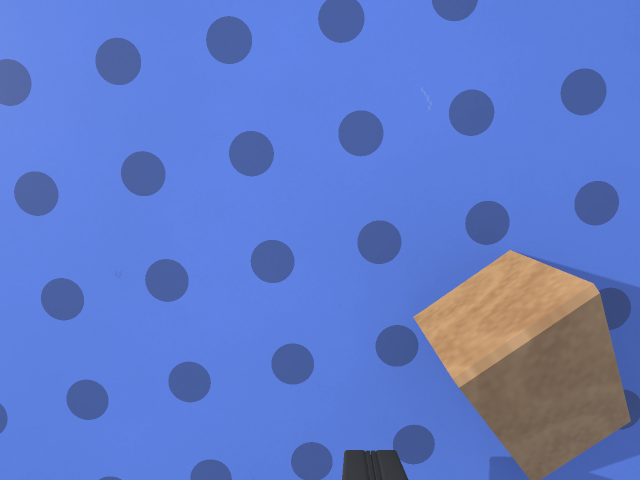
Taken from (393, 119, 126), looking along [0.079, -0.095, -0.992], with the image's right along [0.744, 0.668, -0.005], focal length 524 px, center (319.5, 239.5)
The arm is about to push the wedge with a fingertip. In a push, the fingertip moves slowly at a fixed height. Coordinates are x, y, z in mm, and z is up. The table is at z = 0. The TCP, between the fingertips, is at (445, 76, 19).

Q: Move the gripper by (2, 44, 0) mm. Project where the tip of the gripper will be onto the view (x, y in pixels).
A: (516, 341)

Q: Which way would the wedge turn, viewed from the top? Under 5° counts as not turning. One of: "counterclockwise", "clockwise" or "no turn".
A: clockwise

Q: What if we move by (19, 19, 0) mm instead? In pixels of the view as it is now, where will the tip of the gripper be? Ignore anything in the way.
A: (494, 472)
